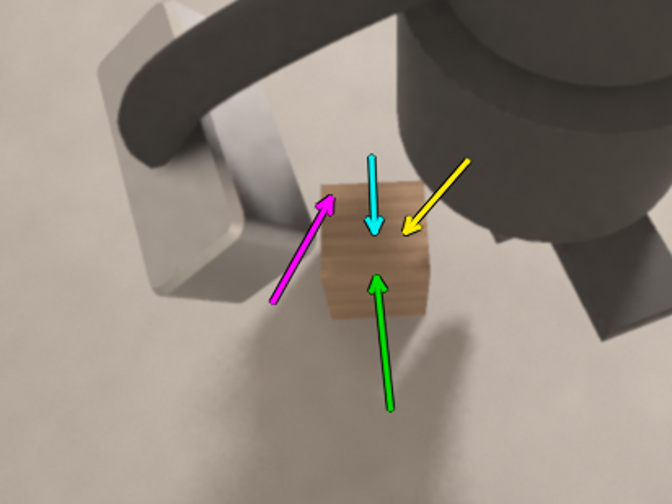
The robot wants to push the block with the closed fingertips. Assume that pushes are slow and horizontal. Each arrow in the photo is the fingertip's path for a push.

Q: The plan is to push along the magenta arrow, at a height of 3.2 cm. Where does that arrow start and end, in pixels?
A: From (273, 301) to (330, 198)

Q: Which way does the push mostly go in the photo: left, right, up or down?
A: up

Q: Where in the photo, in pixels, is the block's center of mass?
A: (375, 253)

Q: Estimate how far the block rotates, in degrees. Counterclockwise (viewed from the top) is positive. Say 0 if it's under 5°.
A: -20
